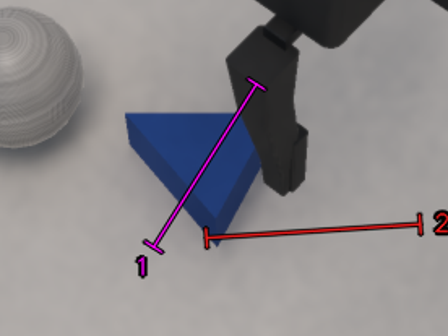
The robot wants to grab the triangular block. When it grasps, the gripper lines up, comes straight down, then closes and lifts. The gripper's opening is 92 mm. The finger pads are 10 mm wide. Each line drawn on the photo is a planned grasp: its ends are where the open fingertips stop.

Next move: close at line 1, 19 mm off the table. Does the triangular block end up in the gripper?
Yes
